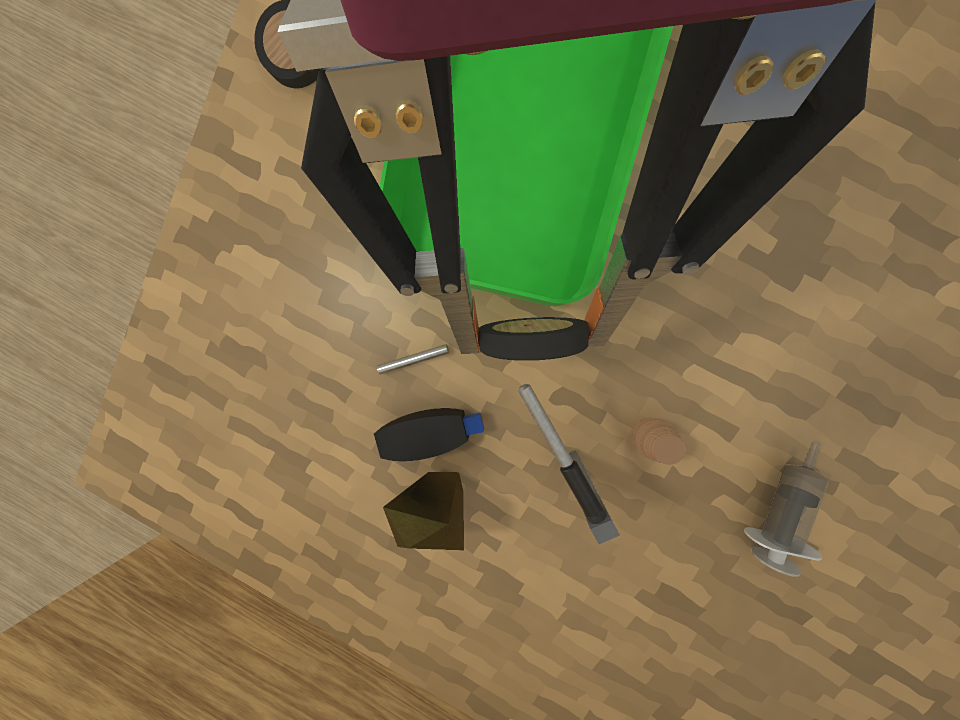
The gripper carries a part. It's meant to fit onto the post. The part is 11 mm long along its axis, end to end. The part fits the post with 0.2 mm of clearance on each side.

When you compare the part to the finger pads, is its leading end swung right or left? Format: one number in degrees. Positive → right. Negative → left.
0

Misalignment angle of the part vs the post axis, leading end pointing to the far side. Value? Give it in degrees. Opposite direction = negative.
9

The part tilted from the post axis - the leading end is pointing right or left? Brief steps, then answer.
Leading end at (532, 347)
10 mm back along its center line: (531, 326)
If it were straight, that would be at (522, 328)
The difference has a component of 9.4 px right
At about 2.14 px/mm, that's 9.4 / 2.14 = 4.4 mm
Its tail end leans asin(4.4 / 10) = 26° that way, so its leading end points left
Answer: Left
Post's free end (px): (522, 385)
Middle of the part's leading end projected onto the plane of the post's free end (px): (549, 377)
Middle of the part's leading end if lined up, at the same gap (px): (507, 358)
